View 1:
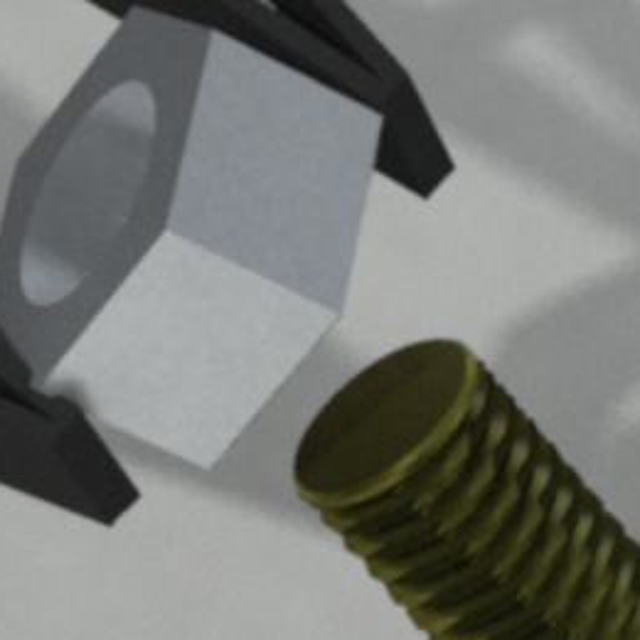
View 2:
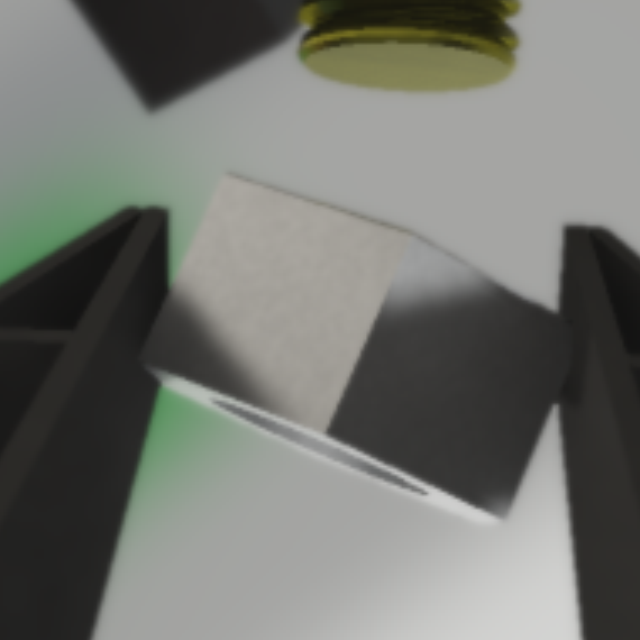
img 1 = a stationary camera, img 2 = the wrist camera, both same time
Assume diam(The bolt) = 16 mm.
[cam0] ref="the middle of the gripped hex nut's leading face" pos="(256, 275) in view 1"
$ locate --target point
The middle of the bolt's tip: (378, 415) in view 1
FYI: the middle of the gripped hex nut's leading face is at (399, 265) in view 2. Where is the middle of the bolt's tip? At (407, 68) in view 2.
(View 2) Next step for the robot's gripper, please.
Swing the gripped hex nut's rear end 21° to the right, pivoting on its leading end. Then slide it straight on.
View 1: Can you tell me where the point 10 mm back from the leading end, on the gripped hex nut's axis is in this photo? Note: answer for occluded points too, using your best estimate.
(132, 215)
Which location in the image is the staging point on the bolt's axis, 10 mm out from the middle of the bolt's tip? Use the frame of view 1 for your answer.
(291, 315)
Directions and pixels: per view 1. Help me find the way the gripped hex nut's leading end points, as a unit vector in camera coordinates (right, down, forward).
[0.86, 0.39, 0.32]
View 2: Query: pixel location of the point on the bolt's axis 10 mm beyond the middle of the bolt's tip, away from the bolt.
(401, 209)
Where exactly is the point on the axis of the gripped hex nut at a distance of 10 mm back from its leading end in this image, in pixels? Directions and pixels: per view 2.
(340, 398)
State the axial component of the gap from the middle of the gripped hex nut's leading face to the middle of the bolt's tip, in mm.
13.9 mm
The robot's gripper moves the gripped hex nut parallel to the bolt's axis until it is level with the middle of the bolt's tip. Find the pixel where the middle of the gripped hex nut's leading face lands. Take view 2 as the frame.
(407, 68)
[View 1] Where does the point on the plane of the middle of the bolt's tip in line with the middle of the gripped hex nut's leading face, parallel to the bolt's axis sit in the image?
(378, 415)
